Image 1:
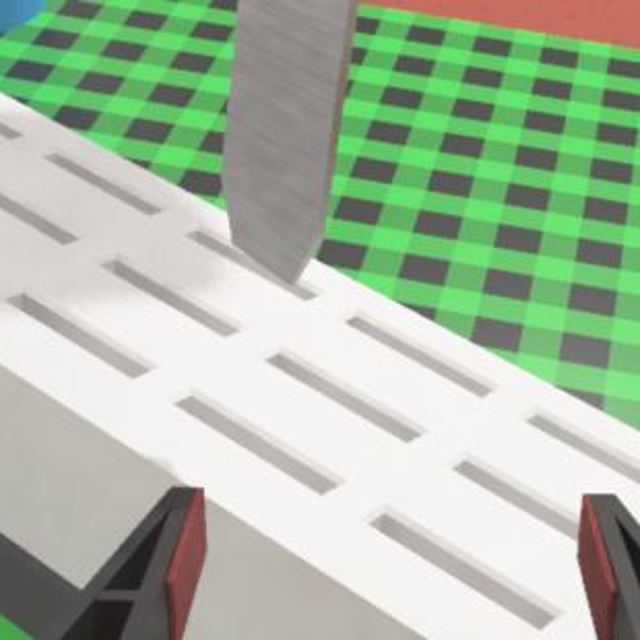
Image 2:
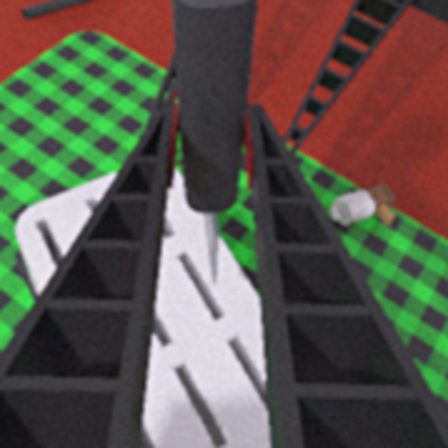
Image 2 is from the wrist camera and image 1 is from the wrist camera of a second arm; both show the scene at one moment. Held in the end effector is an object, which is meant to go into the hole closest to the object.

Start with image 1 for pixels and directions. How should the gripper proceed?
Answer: Swing the object's rear end 9 deg to the near side, pivoting on its tip. Twist it 22 deg counterclockwise, as seen from its rear end. Move the object 2 mm right and 2 mm to the near side. Then push it straight in.
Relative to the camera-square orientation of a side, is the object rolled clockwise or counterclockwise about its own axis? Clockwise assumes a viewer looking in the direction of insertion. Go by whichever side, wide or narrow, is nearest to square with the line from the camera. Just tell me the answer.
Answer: Counterclockwise
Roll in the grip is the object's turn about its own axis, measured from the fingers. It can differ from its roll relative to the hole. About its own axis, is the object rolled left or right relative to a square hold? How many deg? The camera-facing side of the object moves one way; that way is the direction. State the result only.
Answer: Right, 8 deg
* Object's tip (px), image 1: [262, 264]
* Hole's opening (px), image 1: [254, 439]
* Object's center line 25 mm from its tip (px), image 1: [287, 66]
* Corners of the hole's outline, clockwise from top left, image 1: [172, 399], [191, 390], [340, 480], [321, 491]
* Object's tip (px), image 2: [209, 253]
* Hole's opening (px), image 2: [200, 283]
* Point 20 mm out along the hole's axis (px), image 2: [203, 256]
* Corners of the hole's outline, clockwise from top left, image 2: [176, 254], [186, 249], [225, 315], [215, 320]
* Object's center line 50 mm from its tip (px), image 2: [210, 186]
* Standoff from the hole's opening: 26 mm
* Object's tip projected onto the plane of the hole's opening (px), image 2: [204, 290]
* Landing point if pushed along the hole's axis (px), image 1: [239, 430]
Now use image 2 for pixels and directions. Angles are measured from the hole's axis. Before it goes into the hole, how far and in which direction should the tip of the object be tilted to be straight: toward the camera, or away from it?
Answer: 9° toward the camera
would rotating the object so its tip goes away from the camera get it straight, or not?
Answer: no
